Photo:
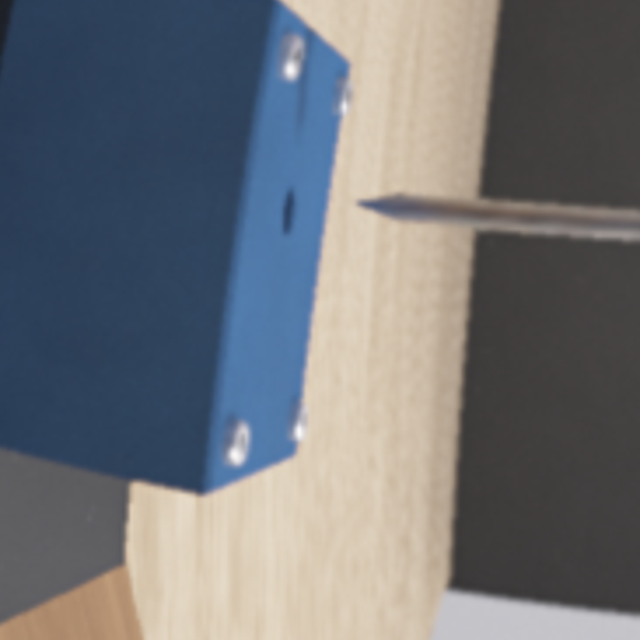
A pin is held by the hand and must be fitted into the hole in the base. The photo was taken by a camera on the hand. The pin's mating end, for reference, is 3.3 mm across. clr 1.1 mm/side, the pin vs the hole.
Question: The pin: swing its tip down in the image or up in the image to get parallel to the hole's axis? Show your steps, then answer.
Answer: Tip at (355, 203)
30 mm back along its center line: (615, 223)
If it were straight, that would be at (614, 242)
The difference has a component of 19.0 px up in the image
At about 8.82 px/mm, that's 19.0 / 8.82 = 2.2 mm
Its tail end leans asin(2.2 / 30) = 4° that way, so its tip points down in the image
=> up
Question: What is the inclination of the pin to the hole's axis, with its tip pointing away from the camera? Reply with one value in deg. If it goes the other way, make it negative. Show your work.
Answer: If it were straight, the pin would be seen about 79° from end-on
It's seen about 76° from end-on
Its tail end leans 79 - 76 = 3° towards the camera, so its tip points away from the camera
=> 3
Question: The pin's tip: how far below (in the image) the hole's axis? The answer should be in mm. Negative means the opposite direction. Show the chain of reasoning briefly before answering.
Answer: Tip at (355, 203), hole at (290, 209)
Gap along the axis ≈ 7.4 mm
Pushed straight in, it lands at (293, 192)
Its miss has a component of 17.6 px up in the image
Scale that way ≈ 8.71 px/mm
Offset = 17.6 / 8.71 = 2.0 mm
=> -2.0
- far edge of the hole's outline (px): (295, 210)
